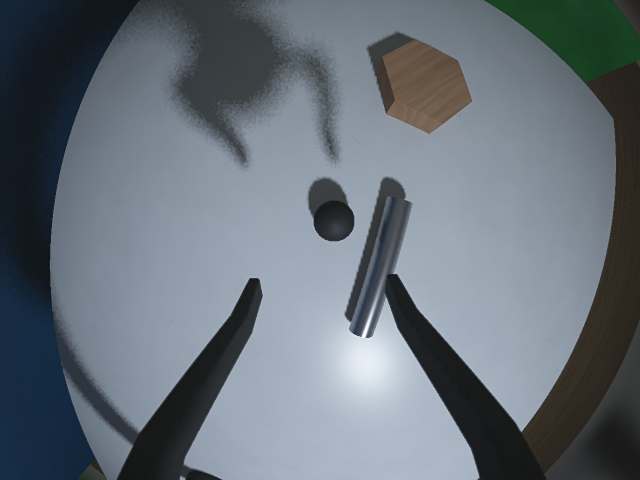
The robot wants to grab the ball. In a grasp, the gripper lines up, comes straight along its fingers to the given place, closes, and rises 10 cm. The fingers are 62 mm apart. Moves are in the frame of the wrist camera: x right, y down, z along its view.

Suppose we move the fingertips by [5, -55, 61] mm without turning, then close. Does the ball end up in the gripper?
No.
